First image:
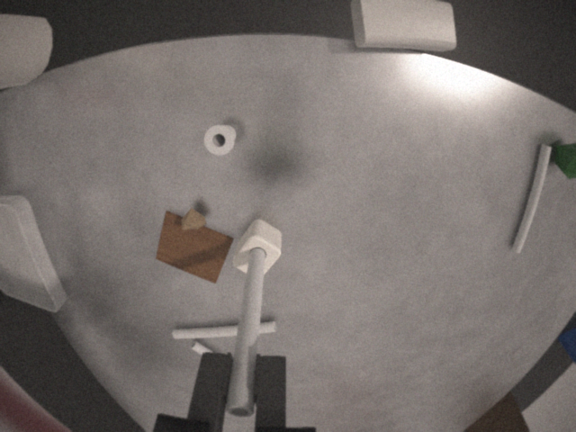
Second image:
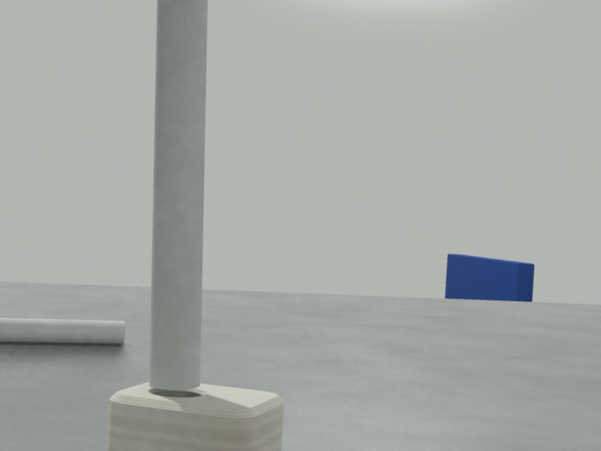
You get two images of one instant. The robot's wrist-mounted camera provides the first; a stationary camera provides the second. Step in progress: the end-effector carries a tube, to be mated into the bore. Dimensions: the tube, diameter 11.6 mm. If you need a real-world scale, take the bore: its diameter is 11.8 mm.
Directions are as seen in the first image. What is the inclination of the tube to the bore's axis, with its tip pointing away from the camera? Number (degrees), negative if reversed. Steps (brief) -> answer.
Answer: If it were straight, the tube would be seen about 35° from end-on
It's seen about 33° from end-on
Its tail end leans 35 - 33 = 2° closer to the camera, so its tip points farther from the camera
So: +2
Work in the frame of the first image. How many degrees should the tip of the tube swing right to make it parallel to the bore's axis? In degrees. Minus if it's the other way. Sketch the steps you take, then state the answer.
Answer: Tip at (257, 254)
50 mm back along its center line: (252, 298)
If it were straight, that would be at (250, 300)
The difference has a component of 1.6 px right
At about 1.65 px/mm, that's 1.6 / 1.65 = 1.0 mm
Its tail end leans asin(1.0 / 50) = 1° that way, so its tip points left
So: +1
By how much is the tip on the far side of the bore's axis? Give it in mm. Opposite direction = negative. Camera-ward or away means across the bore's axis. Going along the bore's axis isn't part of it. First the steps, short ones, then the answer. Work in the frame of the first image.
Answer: The first image: tip at (257, 254), bore at (257, 254)
The second image: tip at (174, 385), bore at (177, 391)
Let g be the gap along the axis, d the offset away from the first image's camera, and s the offset to the right in the first image
s ≈ -0.2 mm
In the first image it looks 0.3 mm out along the axis: 0.57 g + 0.82 d = 0.3
In the second image it looks 1.4 mm out along the axis: 0.98 g + 0.18 s = 1.4
Solving: g = 1.5 mm, d = -0.7 mm
So: -0.7
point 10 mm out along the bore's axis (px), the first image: (256, 262)
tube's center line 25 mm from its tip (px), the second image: (176, 276)
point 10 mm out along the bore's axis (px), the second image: (180, 348)
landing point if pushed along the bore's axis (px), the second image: (174, 392)
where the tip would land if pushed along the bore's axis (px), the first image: (257, 253)
